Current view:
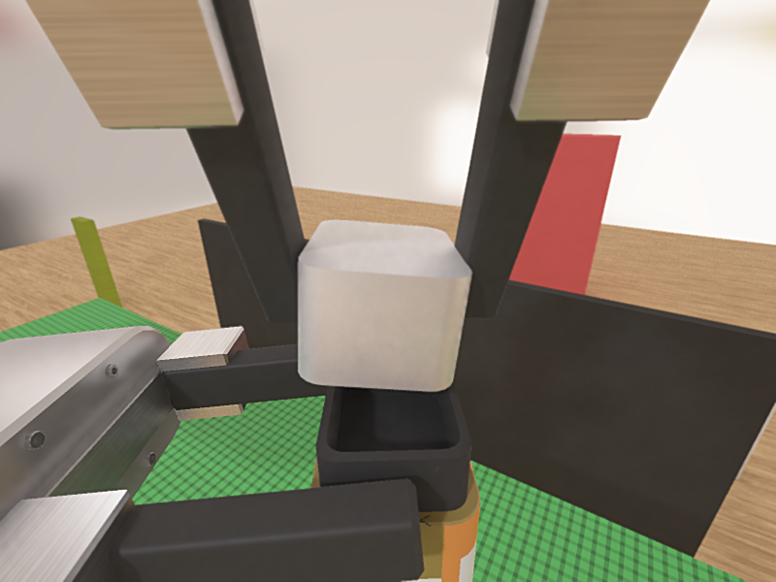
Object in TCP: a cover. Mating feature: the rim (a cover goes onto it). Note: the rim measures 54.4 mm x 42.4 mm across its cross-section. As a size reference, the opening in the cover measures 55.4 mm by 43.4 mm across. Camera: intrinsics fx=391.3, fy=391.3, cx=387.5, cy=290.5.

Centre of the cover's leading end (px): [376, 338]
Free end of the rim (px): [391, 394]
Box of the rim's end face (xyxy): [312, 349, 476, 462]
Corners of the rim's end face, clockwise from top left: [334, 352], [443, 349], [476, 457], [312, 462]
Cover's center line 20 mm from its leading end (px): [381, 284]
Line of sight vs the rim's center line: 53°
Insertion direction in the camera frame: [0.02, 0.93, 0.38]
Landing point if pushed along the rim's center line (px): [377, 369]

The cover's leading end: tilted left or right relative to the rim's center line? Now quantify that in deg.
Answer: 6° left

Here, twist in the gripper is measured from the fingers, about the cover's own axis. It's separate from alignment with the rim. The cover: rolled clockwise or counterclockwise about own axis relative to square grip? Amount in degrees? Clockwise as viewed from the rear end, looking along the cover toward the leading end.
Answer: 0°

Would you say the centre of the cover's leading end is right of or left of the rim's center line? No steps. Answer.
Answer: Left

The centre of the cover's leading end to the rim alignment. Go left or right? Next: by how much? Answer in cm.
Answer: 0.45 cm right

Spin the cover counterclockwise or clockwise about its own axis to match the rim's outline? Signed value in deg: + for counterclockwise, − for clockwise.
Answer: 0

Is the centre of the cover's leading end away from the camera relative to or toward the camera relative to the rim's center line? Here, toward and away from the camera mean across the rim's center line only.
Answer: Away

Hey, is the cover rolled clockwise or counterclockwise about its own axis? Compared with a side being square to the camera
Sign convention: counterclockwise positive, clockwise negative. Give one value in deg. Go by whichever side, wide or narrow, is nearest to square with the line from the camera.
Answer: 2
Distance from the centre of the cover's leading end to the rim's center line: 1.53 cm
